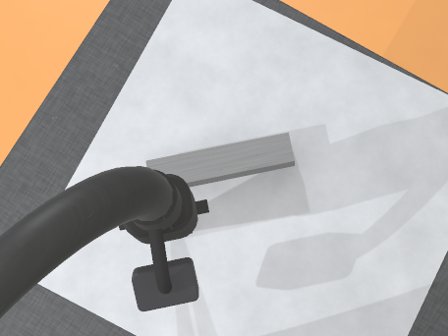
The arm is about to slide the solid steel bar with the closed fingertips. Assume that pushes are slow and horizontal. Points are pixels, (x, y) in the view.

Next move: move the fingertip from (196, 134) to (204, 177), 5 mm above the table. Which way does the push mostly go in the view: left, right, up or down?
down

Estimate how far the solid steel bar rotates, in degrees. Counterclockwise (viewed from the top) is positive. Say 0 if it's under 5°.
26
